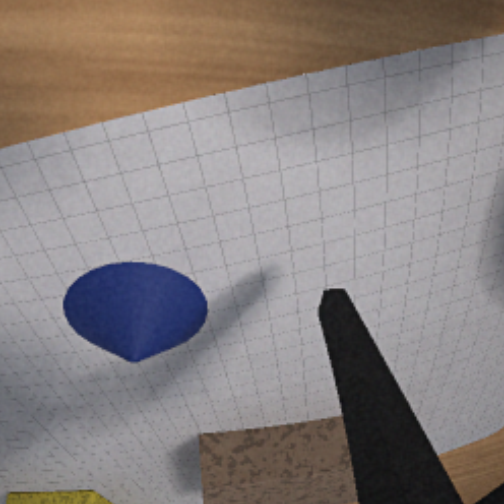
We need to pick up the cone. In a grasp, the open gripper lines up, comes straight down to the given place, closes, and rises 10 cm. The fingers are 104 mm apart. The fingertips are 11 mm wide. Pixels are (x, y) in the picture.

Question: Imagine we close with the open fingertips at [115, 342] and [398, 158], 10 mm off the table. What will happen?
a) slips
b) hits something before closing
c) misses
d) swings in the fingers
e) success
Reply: b
